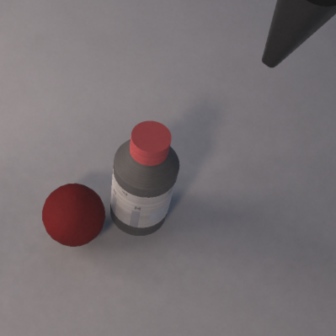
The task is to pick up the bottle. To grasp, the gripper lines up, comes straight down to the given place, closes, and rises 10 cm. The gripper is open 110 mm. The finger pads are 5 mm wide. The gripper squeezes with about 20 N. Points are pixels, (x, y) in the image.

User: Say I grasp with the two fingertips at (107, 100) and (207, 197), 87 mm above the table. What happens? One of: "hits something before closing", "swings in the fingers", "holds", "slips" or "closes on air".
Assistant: holds
